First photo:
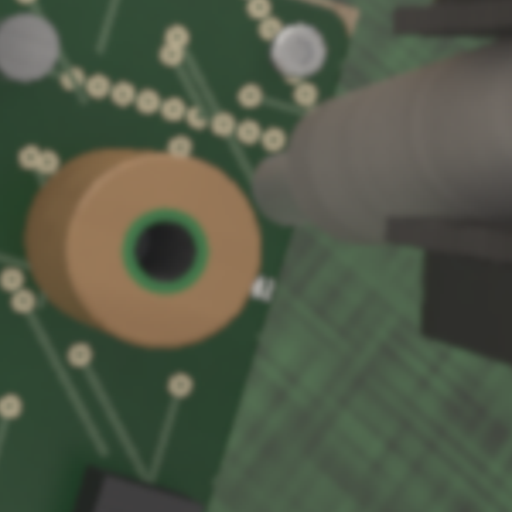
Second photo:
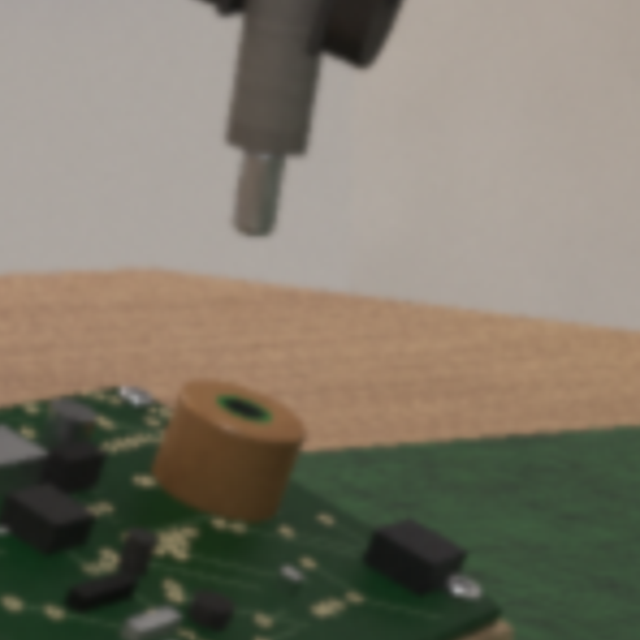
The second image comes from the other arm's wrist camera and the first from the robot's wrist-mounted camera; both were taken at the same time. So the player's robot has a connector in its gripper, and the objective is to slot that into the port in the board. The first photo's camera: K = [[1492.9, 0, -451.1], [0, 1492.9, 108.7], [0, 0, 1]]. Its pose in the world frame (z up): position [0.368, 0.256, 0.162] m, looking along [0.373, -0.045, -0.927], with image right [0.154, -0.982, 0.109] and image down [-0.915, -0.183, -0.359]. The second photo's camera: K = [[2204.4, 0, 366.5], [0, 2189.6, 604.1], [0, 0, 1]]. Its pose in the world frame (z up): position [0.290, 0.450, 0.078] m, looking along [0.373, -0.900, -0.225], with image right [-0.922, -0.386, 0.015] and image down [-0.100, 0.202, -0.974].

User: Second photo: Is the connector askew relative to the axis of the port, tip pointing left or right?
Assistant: right
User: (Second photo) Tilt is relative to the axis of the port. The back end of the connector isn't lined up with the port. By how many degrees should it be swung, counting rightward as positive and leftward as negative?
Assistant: +10°
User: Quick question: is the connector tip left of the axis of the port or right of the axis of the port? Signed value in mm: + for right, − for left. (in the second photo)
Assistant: -6.7
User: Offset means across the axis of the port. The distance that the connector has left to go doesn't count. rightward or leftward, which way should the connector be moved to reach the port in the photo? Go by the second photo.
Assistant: rightward
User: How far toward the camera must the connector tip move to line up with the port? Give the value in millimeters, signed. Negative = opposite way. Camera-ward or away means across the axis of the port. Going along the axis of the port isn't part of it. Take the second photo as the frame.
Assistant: 1.2
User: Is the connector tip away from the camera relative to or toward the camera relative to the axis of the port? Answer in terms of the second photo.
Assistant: away
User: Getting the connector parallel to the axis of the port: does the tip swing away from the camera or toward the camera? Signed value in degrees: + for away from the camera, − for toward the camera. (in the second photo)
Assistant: 2
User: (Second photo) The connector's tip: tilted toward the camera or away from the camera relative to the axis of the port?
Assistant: toward
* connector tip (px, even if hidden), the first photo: (283, 190)
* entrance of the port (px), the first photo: (165, 251)
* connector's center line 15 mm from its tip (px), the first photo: (395, 161)
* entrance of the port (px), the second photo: (244, 408)
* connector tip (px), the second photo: (252, 233)
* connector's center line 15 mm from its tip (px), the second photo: (270, 115)
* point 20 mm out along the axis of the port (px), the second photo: (295, 269)
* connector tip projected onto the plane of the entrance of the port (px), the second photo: (196, 388)
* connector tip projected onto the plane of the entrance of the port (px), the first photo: (162, 175)
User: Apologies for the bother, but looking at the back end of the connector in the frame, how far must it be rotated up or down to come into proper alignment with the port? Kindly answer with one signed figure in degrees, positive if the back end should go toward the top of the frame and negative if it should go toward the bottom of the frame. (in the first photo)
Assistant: -11°
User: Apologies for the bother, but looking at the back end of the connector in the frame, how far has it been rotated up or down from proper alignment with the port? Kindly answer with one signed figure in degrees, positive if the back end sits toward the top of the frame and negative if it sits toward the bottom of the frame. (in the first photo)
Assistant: +11°
